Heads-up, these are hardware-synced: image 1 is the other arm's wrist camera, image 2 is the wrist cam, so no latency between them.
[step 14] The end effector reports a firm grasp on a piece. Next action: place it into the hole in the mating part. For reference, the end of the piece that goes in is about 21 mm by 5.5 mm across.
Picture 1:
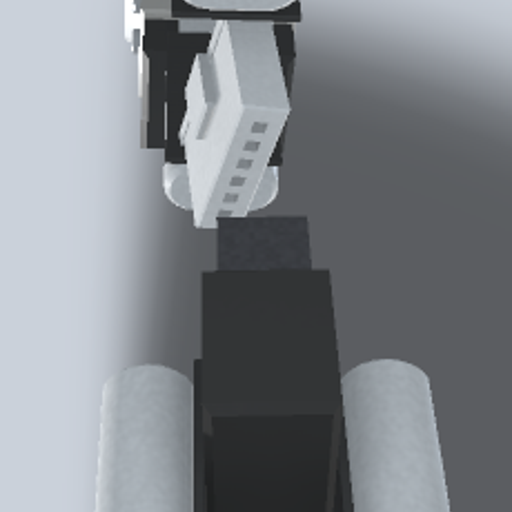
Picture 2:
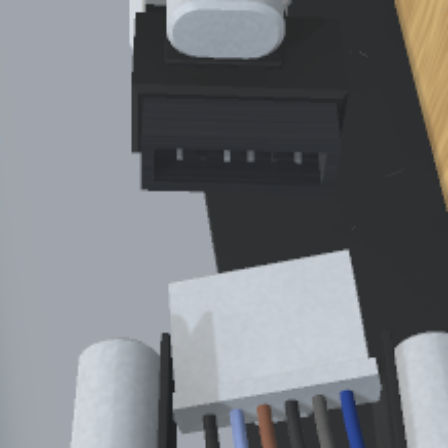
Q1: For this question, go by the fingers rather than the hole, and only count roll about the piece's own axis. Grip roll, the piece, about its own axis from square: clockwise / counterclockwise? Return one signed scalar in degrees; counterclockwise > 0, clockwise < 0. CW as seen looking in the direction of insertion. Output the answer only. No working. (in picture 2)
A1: 11
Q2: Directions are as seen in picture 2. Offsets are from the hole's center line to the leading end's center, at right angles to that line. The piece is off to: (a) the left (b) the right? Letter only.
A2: b
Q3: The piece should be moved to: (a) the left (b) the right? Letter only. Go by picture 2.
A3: a
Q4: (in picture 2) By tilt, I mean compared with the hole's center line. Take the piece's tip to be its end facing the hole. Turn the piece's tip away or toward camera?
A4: away
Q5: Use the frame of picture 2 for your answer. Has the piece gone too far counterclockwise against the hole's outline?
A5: Yes
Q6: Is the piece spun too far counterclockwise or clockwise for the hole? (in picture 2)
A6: Counterclockwise
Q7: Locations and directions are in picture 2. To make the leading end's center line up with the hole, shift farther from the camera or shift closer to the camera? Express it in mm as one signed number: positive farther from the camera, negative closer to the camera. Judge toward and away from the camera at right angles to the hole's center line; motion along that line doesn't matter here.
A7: -2
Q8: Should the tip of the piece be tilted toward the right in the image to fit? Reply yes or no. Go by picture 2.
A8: yes
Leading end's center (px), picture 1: (241, 172)
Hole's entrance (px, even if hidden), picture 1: (260, 295)
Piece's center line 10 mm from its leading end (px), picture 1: (230, 110)
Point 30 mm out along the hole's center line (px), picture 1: (251, 108)
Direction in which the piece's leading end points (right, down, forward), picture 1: [0.12, 0.73, -0.67]
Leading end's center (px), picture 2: (261, 277)
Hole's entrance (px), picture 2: (239, 167)
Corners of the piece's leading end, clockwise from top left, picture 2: (168, 281), (348, 247), (354, 273), (179, 306)
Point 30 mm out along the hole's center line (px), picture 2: (246, 365)
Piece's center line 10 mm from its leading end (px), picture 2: (270, 352)
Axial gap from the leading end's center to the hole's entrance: 16 mm
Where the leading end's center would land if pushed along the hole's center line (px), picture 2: (256, 177)
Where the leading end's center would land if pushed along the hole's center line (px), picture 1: (245, 282)
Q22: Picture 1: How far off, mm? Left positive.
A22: 2 mm
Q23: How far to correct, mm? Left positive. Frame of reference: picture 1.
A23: -2 mm
